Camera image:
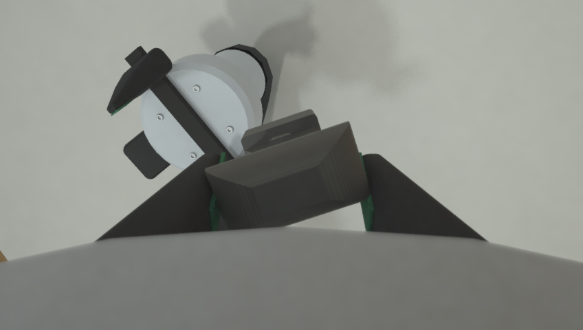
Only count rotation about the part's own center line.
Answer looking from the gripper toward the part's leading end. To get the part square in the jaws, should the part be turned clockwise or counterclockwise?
clockwise
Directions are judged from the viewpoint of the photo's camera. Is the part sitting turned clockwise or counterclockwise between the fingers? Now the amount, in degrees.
counterclockwise, 18°
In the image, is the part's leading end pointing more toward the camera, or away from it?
away
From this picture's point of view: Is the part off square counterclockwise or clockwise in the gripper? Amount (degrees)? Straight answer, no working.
counterclockwise, 18°
